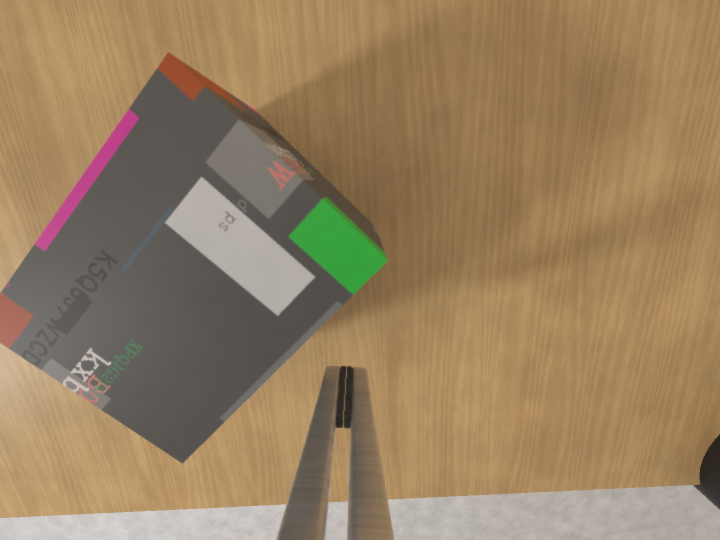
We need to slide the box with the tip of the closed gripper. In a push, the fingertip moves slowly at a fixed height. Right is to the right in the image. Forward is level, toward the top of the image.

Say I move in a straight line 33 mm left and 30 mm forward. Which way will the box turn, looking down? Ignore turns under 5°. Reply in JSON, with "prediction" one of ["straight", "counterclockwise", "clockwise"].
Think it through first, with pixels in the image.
The push goes from [346, 371] to [262, 304].
In the image, it goes mostly left.
The center of mass is at [223, 265]. Projected to the push's height, it's at [217, 268].
The push's line passes through the center of mass.
Pushing left, through the center of mass, slides it with almost no turn.
Answer: {"prediction": "straight"}

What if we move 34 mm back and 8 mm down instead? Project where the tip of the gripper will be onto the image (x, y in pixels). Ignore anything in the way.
[347, 423]

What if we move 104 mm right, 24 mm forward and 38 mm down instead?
[547, 287]

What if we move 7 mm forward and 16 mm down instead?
[347, 338]

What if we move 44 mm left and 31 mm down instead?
[263, 337]

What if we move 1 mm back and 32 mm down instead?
[348, 337]

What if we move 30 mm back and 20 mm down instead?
[348, 400]
